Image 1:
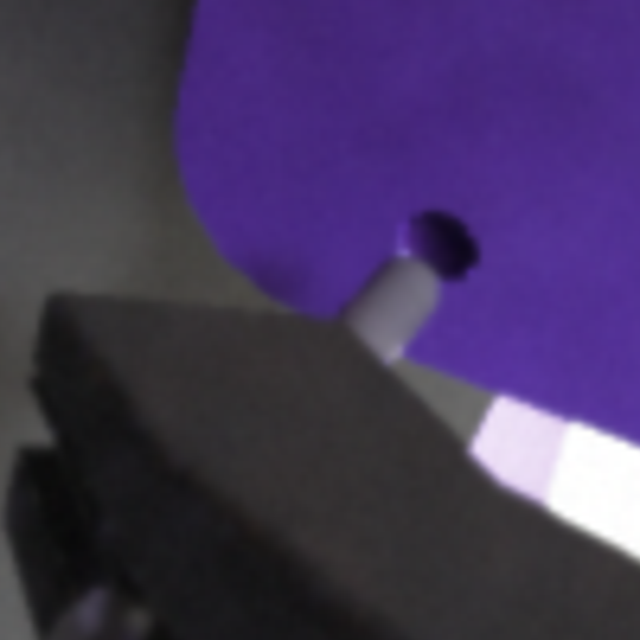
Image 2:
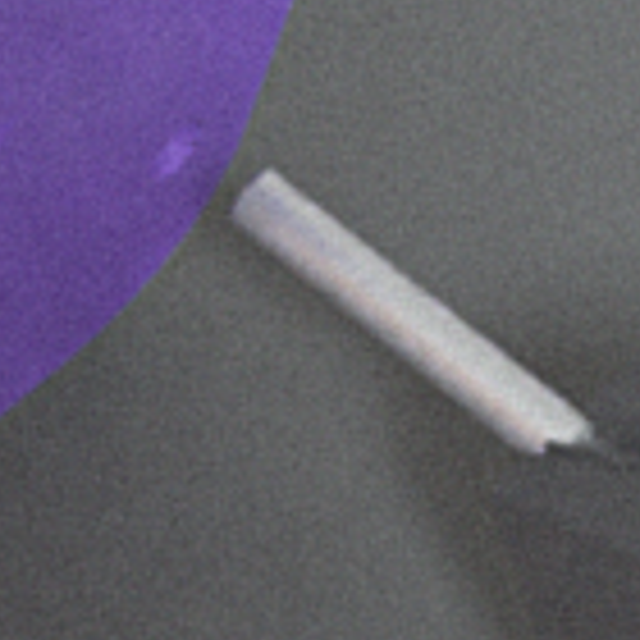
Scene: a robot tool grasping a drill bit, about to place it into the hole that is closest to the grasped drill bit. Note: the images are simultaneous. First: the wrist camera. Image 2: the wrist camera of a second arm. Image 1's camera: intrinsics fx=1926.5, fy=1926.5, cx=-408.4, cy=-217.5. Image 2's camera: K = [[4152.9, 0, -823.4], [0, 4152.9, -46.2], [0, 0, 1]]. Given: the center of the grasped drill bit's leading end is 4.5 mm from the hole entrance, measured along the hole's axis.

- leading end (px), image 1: (408, 285)
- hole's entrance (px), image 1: (438, 246)
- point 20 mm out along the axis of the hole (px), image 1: (338, 363)
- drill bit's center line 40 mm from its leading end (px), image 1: (155, 585)
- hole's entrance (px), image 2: (175, 151)
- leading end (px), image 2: (247, 193)
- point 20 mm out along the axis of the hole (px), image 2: (451, 372)
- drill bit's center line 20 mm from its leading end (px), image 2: (528, 416)
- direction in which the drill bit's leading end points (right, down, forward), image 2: [-0.66, -0.59, 0.46]
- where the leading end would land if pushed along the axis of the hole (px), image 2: (186, 144)
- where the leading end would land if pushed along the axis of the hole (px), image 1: (428, 260)

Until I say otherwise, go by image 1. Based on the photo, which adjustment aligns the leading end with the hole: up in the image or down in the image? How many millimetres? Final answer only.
up, 1.1 mm

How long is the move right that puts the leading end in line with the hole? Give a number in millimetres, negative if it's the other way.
0.5
